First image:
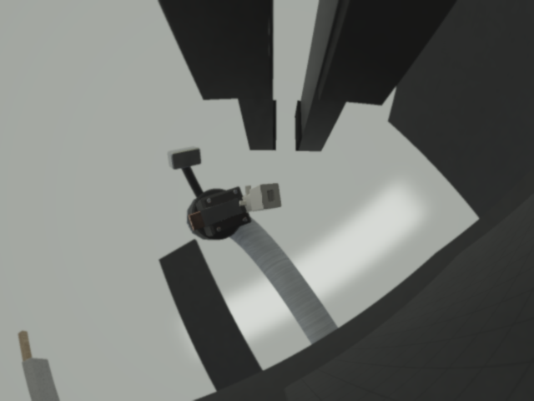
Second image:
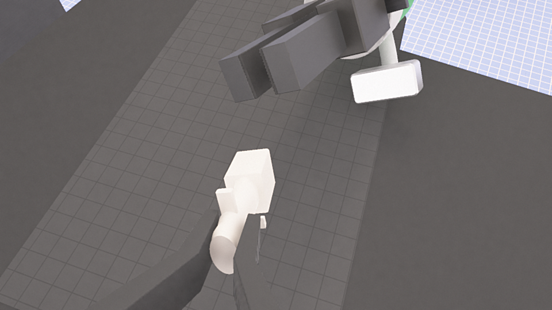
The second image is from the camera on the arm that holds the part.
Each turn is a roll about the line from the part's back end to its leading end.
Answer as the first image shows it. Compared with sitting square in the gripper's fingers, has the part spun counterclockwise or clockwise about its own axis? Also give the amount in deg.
12° clockwise
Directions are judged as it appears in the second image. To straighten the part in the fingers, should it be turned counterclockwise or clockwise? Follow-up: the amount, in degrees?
12° clockwise
